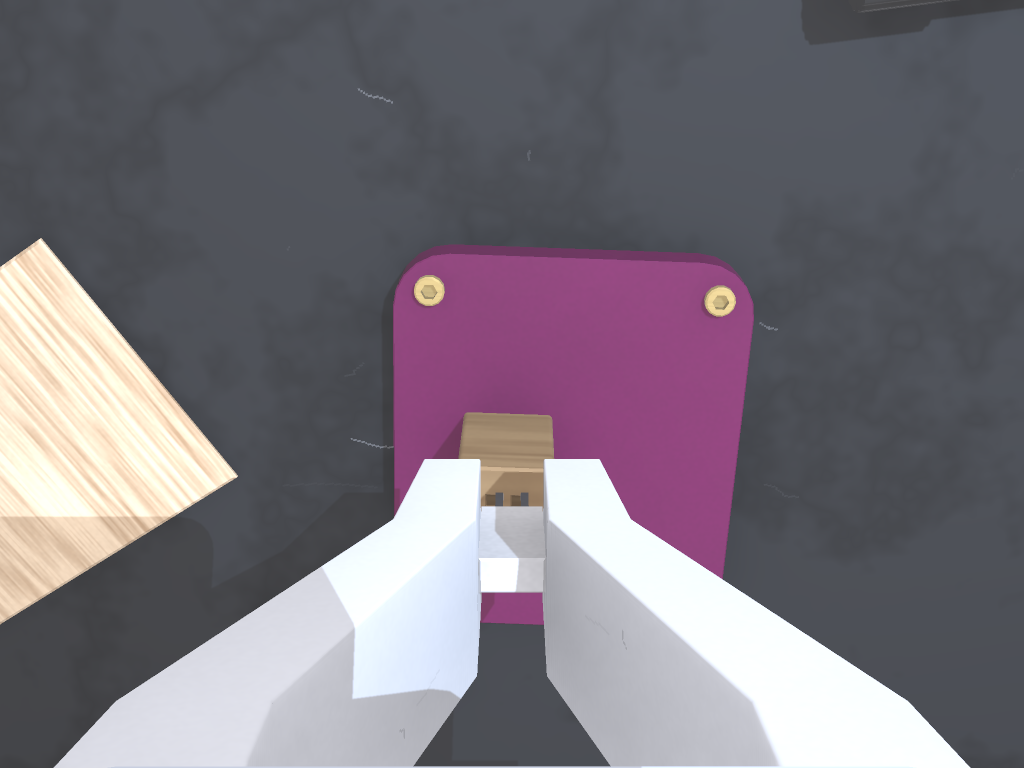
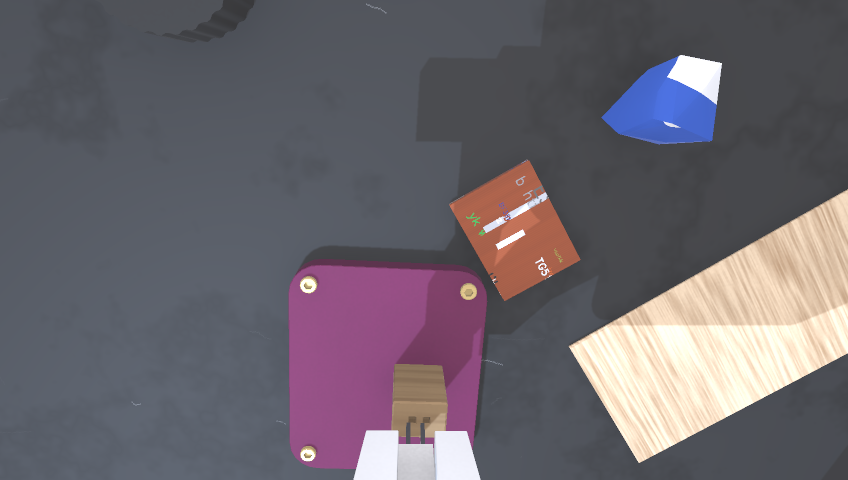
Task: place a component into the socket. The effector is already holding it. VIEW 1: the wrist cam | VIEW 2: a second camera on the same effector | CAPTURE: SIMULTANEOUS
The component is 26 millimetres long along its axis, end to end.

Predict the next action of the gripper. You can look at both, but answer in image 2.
Swing the component's rear end 6° nearer to the camera, pivoting on its tip. Move the component 1.1 mm to the right and 0.9 mm nearer to the camera. Then guide it straight in.
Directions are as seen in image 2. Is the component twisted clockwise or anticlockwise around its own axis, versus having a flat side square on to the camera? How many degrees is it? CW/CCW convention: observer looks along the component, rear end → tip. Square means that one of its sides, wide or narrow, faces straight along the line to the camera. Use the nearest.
Clockwise, 2°
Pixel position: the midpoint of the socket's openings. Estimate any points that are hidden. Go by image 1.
(504, 501)
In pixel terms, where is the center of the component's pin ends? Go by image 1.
(511, 496)
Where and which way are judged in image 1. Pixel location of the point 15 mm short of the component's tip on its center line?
(511, 539)
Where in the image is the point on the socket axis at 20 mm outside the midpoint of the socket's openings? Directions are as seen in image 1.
(501, 577)
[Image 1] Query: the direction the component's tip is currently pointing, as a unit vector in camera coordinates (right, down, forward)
[0.00, -0.28, 0.96]
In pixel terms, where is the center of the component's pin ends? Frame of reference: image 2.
(415, 424)
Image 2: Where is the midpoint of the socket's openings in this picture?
(419, 420)
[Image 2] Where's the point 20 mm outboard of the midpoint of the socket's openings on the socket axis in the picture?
(422, 475)
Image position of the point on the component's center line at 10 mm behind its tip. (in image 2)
(415, 453)
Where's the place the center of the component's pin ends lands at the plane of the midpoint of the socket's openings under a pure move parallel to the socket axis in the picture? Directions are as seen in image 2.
(415, 423)
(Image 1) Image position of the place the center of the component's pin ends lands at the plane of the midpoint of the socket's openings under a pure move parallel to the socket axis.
(512, 495)
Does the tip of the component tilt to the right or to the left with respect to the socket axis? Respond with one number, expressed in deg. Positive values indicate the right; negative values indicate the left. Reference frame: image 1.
-1
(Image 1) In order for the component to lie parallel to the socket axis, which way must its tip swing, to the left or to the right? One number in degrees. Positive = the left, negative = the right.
-1
